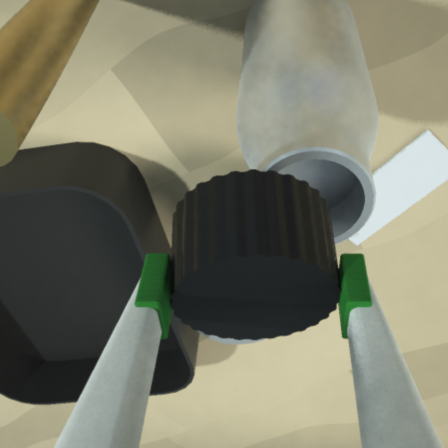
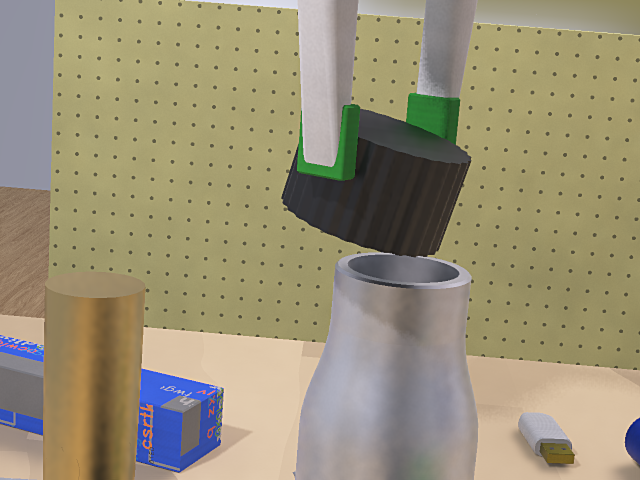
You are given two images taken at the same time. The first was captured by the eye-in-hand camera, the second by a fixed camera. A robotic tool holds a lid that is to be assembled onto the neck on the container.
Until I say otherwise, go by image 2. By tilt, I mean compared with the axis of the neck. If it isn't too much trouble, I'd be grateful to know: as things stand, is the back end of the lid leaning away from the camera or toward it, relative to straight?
Toward

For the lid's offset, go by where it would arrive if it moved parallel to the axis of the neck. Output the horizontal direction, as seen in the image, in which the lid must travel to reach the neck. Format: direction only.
right

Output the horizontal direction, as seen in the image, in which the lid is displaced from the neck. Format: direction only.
left

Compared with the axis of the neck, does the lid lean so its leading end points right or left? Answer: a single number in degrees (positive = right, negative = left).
-14

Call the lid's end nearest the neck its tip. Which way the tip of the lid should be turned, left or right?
It should be turned to the right.

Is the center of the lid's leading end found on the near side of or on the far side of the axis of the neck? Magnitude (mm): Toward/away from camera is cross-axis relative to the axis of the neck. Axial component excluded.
near side, 12.9 mm
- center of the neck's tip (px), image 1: (313, 203)
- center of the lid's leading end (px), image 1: (252, 223)
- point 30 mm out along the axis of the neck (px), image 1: (319, 275)
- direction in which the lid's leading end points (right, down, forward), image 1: [-0.07, -0.86, 0.51]
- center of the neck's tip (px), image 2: (403, 268)
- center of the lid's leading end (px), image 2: (360, 222)
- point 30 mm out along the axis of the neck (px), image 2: (413, 157)
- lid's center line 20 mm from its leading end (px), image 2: (385, 148)
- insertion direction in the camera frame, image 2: [-0.07, 0.97, 0.21]
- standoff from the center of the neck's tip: 14.1 mm
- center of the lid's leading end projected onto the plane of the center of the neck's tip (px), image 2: (355, 275)
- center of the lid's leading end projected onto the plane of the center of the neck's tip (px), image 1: (253, 192)

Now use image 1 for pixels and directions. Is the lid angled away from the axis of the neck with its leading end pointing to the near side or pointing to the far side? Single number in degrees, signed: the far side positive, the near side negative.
-14

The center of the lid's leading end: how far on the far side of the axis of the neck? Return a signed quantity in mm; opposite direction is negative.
-4.2

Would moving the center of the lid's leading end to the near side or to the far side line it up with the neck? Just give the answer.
far side

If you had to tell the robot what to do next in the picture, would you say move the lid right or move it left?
I'd say move it right.

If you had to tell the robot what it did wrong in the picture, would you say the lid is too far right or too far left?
I'd say it's too far left.
